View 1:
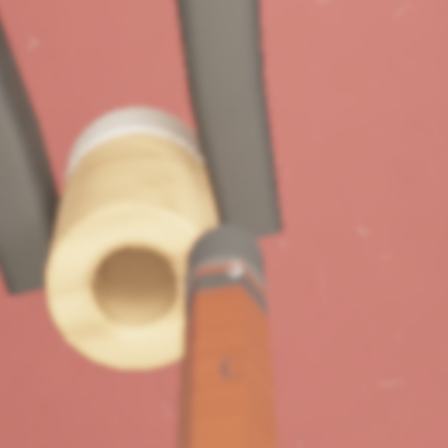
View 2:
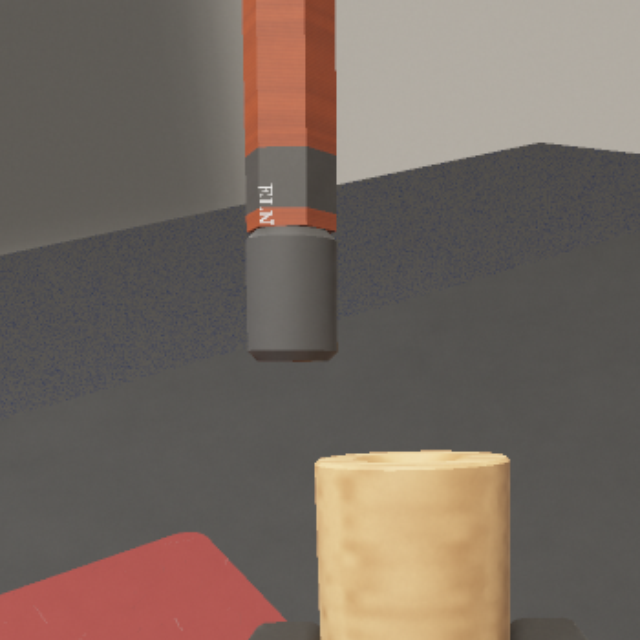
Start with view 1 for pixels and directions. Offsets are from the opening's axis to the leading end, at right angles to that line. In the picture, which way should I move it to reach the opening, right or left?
left
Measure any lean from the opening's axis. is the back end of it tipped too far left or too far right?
left
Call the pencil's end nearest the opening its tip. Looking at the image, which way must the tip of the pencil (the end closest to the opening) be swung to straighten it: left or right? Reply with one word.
left
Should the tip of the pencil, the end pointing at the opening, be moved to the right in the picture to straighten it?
No
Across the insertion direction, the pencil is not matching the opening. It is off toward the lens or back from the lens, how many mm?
Toward the lens, 7.7 mm.
